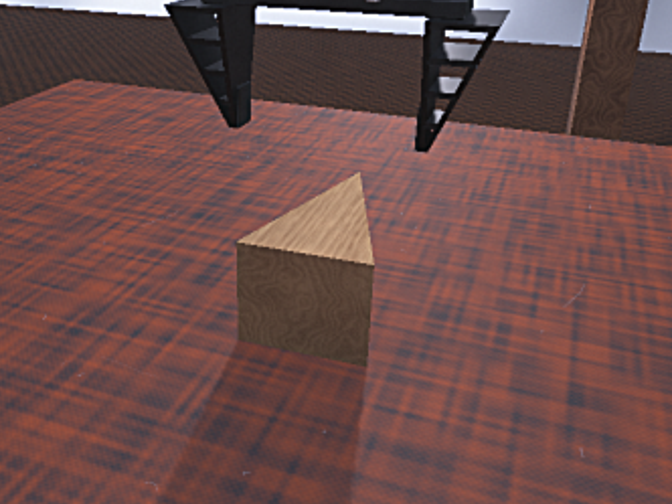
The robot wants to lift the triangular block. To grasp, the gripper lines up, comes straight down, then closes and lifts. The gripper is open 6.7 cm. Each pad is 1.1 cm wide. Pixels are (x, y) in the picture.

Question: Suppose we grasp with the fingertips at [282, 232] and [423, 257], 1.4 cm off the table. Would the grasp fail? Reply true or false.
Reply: false
